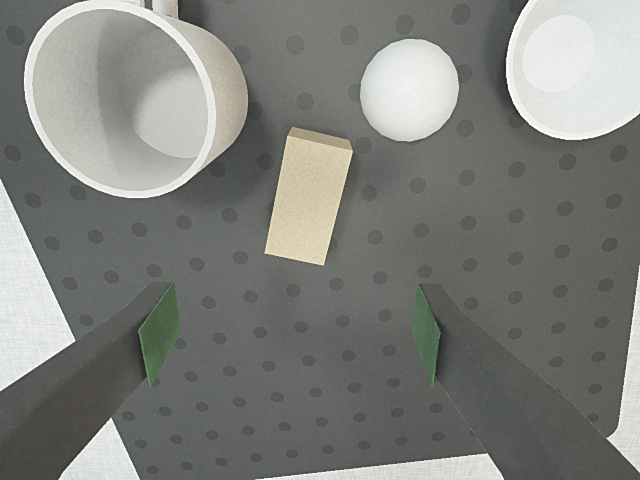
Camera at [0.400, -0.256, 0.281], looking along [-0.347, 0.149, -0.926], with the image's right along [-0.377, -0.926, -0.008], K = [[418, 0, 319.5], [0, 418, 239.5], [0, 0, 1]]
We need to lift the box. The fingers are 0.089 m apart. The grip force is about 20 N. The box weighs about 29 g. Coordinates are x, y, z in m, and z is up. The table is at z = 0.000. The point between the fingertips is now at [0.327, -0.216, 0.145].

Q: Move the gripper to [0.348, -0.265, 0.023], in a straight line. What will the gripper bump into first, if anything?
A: The box

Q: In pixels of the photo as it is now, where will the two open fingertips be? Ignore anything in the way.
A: [296, 148] and [441, 149]

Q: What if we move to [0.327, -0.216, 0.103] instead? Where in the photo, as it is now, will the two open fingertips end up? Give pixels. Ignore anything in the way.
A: [206, 260] and [396, 261]

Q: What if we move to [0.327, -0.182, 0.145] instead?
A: [101, 333] and [331, 335]

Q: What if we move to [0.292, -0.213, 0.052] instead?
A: [250, 274] and [396, 275]

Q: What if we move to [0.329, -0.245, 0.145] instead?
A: [245, 275] and [490, 277]
